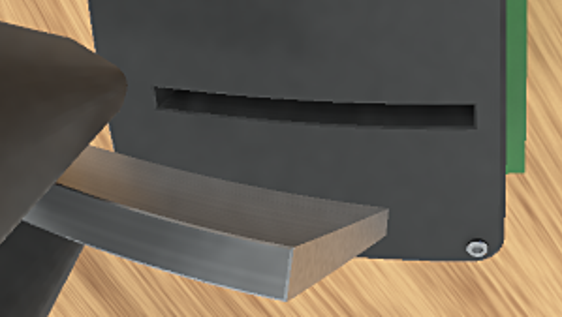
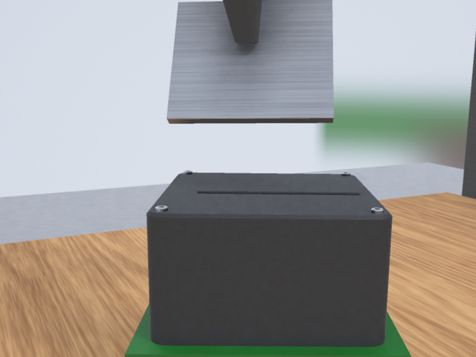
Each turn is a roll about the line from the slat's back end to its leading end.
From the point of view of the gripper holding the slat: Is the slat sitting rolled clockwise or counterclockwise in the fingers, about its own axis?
Counterclockwise
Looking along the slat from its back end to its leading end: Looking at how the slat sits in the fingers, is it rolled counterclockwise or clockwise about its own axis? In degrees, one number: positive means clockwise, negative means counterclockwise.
-23
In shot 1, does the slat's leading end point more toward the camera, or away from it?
Away
